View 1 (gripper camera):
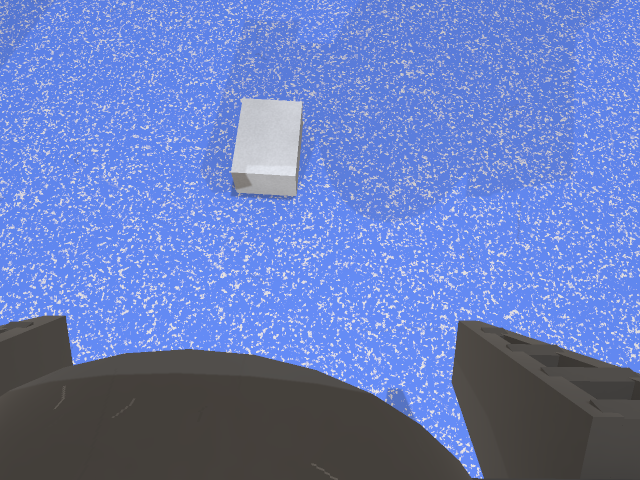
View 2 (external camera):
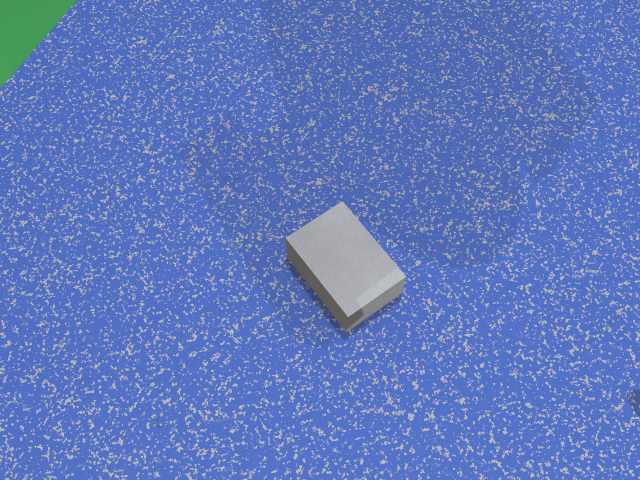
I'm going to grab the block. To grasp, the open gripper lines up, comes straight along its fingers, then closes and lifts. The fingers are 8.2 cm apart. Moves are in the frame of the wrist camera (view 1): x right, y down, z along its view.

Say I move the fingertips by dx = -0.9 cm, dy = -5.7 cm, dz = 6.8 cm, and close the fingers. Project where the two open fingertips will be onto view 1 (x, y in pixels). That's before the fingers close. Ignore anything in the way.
[149, 145] and [376, 149]

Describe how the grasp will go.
It's held firmly, and lifts cleanly.
